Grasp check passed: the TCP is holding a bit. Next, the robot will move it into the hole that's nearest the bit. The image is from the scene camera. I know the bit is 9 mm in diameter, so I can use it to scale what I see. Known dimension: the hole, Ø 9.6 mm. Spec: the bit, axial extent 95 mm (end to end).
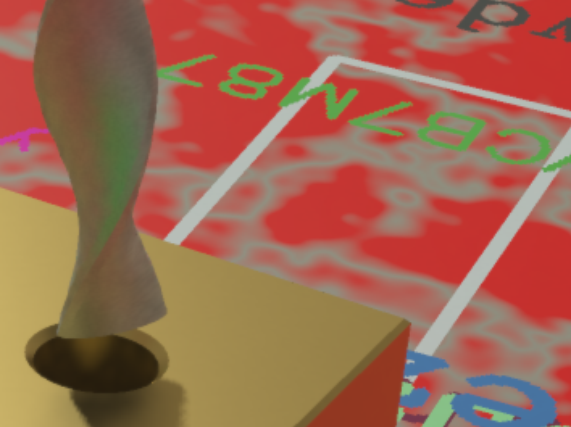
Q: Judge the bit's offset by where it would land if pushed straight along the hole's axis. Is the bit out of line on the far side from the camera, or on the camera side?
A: On the camera side, 1 mm.

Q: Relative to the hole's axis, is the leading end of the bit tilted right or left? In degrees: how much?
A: Right, 8 degrees

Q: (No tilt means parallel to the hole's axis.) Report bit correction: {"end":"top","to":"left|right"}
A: {"end":"top","to":"right"}

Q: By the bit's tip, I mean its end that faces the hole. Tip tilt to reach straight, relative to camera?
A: 5° away from the camera.

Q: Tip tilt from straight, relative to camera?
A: 5° toward the camera.
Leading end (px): (112, 322)
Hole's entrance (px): (96, 355)
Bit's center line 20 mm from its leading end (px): (95, 69)
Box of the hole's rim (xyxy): [34, 324, 159, 388]
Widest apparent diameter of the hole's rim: 126 px
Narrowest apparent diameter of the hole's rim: 63 px
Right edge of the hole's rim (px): (159, 361)
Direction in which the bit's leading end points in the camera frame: [0.06, 0.89, 0.45]
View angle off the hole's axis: 60 degrees
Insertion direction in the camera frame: [-0.07, 0.84, 0.53]
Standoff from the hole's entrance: 3 mm
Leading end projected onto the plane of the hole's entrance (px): (109, 361)
